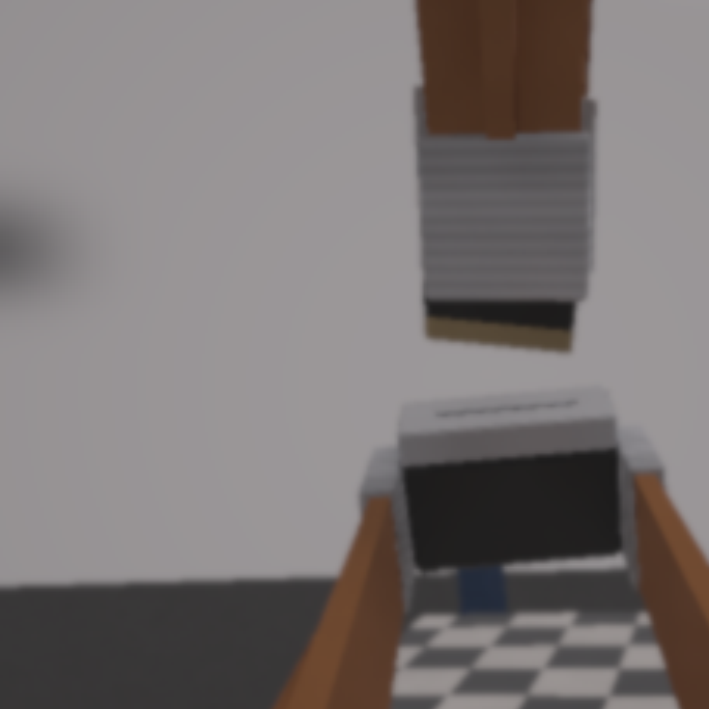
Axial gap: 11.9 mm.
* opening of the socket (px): (505, 408)
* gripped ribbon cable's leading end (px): (498, 344)
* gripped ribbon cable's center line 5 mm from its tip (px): (498, 317)
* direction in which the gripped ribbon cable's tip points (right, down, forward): [-0.01, 0.71, 0.71]
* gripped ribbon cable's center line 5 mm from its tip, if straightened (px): (495, 309)
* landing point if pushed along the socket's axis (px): (505, 424)

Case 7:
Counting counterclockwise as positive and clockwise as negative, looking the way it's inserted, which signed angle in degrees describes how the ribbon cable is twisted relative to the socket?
-10°

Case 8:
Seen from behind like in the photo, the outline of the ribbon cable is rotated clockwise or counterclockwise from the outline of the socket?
clockwise

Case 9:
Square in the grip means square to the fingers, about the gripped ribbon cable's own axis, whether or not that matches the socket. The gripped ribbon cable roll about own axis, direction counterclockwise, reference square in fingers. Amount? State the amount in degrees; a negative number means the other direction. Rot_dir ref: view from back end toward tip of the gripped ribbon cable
2

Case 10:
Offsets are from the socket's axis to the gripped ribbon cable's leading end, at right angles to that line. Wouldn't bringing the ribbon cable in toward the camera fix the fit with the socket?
No

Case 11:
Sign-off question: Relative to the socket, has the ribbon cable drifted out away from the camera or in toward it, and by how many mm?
In toward the camera, 5.5 mm

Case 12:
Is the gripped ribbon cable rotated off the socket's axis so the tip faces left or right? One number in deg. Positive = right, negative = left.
-5

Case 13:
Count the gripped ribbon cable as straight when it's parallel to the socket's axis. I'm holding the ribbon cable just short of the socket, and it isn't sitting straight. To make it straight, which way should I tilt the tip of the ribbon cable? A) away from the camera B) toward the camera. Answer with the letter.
B

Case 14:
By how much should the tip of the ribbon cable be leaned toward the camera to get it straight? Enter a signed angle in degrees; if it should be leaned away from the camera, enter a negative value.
23°
